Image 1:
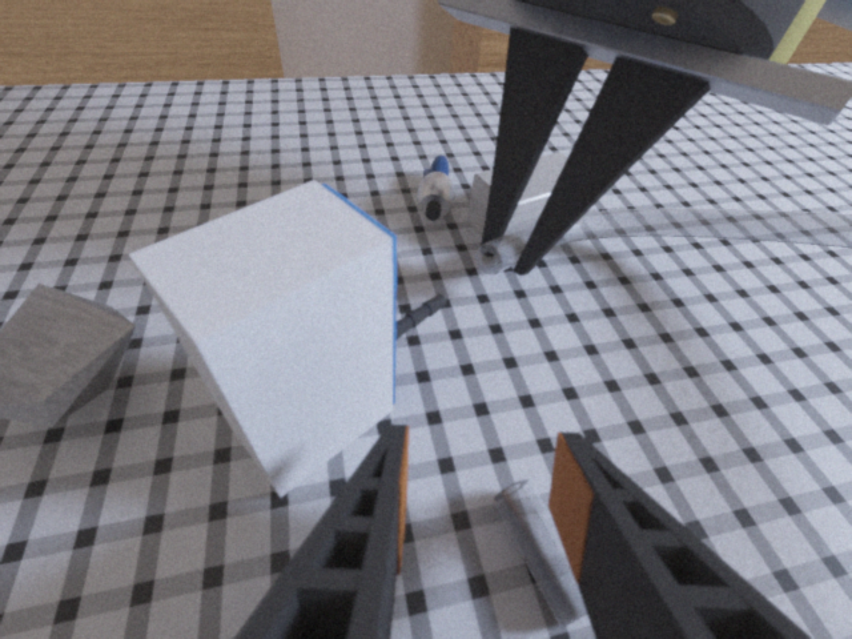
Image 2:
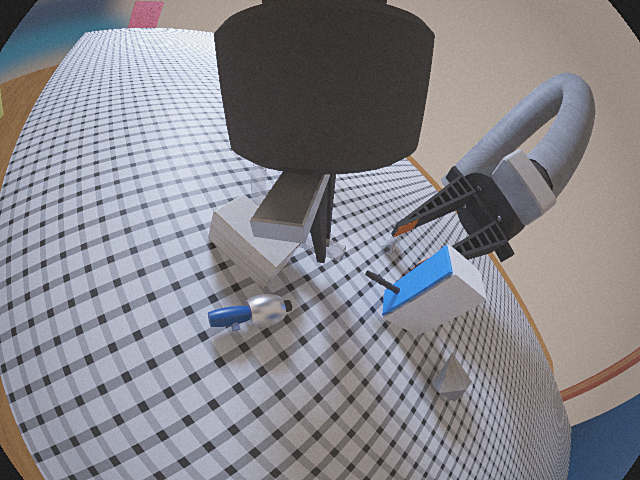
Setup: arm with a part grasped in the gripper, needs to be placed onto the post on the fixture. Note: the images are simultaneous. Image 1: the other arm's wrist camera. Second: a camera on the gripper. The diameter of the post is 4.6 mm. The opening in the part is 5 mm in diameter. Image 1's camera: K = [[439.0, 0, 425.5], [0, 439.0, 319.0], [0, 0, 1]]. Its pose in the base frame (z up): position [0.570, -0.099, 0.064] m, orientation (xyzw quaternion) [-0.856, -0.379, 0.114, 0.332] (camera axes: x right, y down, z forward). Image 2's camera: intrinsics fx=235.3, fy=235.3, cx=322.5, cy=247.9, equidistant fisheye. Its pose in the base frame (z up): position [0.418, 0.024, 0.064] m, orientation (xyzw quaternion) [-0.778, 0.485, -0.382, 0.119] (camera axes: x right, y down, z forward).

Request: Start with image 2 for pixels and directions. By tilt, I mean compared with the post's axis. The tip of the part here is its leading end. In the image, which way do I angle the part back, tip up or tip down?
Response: Tip down
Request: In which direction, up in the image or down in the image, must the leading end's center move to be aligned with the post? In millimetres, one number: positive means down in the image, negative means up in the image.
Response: +2.5
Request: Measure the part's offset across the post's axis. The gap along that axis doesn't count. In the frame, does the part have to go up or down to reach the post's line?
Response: It has to go down in the frame.
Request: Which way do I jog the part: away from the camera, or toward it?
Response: away
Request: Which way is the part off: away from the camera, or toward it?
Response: toward
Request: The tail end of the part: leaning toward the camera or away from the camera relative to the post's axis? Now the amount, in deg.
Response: away, 7.0°
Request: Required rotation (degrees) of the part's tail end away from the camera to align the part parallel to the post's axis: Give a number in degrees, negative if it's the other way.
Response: -7.0
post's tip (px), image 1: [442, 299]
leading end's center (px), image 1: [488, 259]
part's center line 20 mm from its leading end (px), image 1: [522, 243]
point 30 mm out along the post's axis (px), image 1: [508, 255]
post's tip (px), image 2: [366, 272]
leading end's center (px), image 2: [343, 253]
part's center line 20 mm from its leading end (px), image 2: [310, 241]
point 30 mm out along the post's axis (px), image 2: [325, 247]
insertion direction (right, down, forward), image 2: [0.84, 0.50, 0.19]
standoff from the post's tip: 19.8 mm
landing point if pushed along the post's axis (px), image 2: [370, 270]
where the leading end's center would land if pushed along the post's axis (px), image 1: [442, 289]
